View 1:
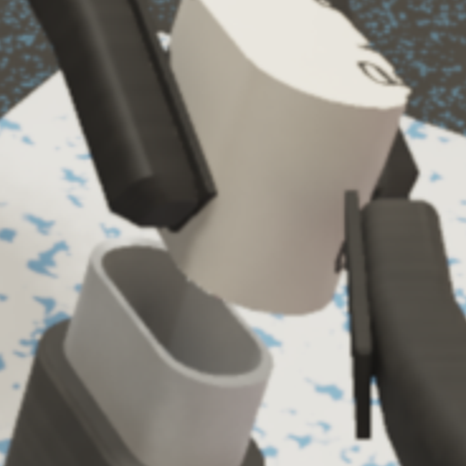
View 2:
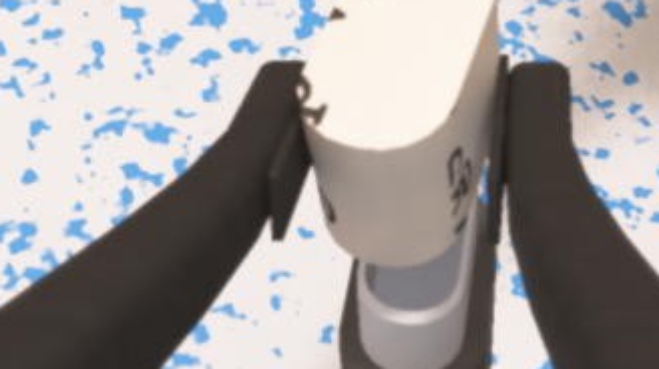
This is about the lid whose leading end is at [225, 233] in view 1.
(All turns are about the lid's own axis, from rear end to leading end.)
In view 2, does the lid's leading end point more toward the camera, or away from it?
away
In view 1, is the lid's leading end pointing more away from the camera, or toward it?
away
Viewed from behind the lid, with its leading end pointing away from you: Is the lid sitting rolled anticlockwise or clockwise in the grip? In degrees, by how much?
clockwise, 14 degrees
